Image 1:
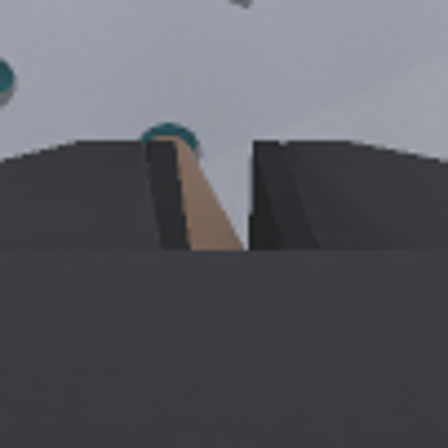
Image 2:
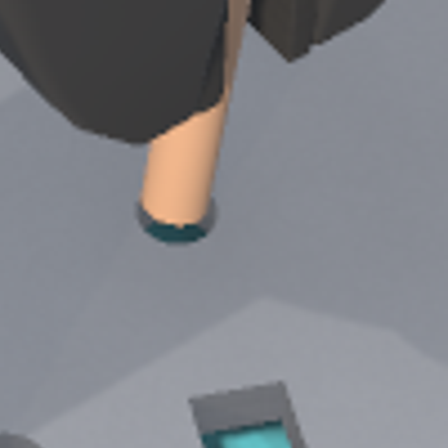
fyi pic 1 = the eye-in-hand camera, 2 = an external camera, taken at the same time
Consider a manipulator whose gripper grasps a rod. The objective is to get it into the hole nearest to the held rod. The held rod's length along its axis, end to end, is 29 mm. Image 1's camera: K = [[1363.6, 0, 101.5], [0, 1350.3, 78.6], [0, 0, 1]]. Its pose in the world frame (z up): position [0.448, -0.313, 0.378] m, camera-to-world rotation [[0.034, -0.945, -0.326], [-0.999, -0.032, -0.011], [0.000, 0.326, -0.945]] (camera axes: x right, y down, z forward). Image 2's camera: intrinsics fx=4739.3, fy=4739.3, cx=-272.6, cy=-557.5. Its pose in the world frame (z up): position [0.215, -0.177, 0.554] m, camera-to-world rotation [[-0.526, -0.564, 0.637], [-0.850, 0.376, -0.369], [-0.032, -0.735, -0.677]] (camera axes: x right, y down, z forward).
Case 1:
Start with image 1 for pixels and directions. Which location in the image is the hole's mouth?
[167, 154]

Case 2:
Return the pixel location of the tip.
[165, 162]

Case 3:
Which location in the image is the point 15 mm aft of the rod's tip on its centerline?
[197, 228]

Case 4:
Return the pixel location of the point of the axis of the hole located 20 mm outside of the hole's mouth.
[179, 245]

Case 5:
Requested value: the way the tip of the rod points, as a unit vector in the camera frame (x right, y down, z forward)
[-0.13, -0.32, 0.94]

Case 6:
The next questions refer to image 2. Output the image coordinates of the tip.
[175, 199]

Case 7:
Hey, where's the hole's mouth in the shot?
[176, 211]

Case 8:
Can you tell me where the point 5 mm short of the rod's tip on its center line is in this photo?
[183, 155]

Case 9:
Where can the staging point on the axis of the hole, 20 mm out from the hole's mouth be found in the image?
[185, 46]

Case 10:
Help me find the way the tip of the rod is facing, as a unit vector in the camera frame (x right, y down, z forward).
[-0.08, 0.79, 0.61]

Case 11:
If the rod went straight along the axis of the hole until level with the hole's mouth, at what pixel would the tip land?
[174, 214]

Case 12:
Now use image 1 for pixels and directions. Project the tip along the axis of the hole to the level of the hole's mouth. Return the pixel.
[164, 154]

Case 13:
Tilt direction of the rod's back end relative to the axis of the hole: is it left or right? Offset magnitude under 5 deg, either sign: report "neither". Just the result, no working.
right

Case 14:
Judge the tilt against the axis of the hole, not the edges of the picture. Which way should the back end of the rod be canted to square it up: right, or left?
It should be canted left.
